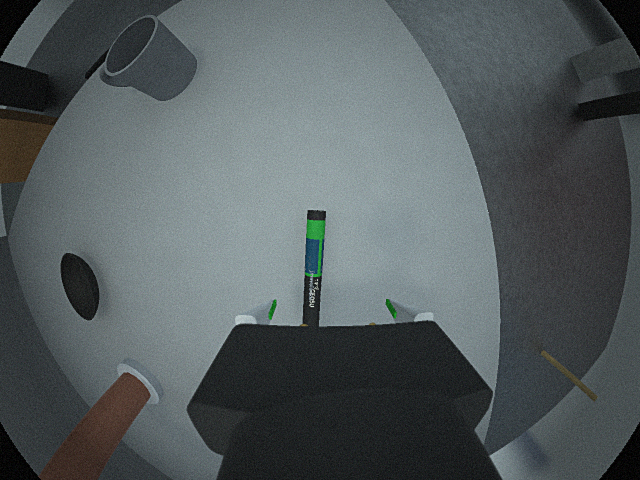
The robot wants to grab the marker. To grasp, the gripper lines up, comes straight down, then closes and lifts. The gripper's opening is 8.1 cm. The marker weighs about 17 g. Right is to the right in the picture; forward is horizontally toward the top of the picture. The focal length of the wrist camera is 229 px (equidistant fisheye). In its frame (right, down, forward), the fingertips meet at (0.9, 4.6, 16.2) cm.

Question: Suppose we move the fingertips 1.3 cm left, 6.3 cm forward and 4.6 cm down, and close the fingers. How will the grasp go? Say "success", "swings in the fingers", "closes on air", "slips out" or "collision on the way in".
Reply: success

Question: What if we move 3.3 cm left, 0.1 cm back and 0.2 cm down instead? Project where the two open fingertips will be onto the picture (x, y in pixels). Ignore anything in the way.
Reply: (235, 300) and (341, 303)

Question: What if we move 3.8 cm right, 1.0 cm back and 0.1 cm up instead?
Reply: (328, 315) and (428, 310)

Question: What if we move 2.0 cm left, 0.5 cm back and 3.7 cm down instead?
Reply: (262, 288) and (352, 289)
